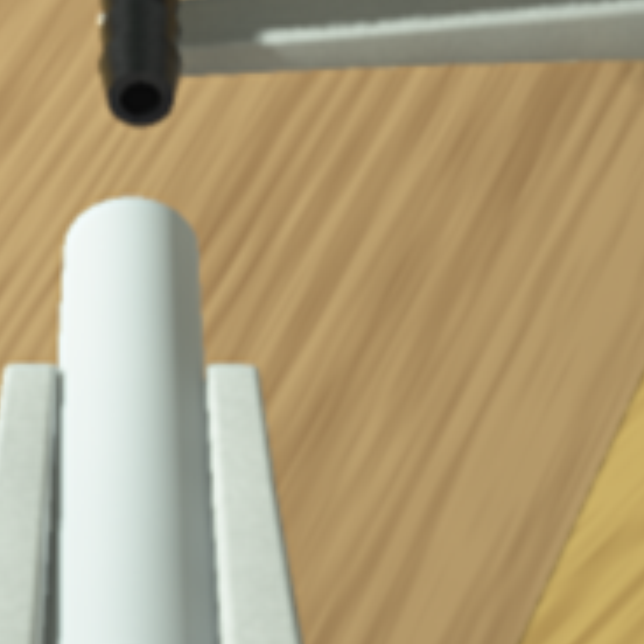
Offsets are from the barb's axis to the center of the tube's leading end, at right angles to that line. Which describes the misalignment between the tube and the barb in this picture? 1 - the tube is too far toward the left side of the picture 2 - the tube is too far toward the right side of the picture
1
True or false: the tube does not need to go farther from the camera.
True
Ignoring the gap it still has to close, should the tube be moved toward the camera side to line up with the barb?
Yes
